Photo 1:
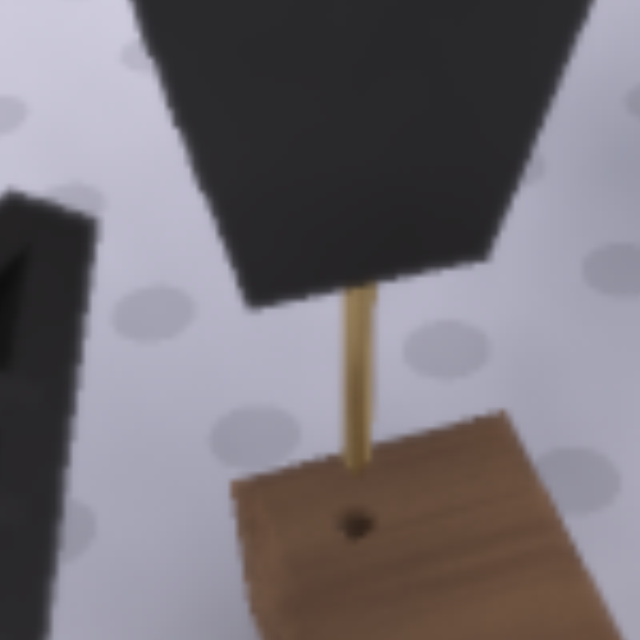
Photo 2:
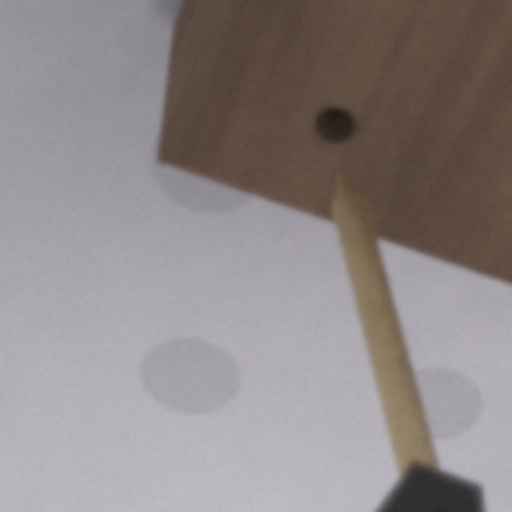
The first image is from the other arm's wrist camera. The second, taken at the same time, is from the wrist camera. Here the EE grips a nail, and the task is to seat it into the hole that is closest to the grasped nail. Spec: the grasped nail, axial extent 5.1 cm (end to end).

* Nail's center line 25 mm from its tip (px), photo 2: [412, 445]
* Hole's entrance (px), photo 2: [335, 129]
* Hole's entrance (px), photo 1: [354, 522]
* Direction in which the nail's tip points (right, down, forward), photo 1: [-0.05, 0.53, 0.85]
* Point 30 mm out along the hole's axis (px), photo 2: [333, 432]
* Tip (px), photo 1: [356, 478]
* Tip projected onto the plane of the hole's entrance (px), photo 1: [360, 523]

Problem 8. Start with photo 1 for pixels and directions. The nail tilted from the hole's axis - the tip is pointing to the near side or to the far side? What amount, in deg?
Far side, 9 degrees

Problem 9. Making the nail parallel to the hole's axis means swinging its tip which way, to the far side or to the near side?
Near side
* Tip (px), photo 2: [341, 173]

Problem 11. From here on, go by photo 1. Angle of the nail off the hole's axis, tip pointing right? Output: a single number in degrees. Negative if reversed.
-3

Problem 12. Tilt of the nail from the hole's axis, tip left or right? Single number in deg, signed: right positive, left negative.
-3
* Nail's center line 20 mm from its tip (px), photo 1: [358, 323]
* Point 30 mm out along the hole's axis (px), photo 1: [330, 245]

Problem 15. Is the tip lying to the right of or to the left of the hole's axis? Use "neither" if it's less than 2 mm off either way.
neither
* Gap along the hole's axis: 5 mm

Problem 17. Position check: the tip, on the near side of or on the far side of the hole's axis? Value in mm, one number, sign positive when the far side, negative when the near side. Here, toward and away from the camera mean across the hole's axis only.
0
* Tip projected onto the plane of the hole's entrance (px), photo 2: [341, 126]
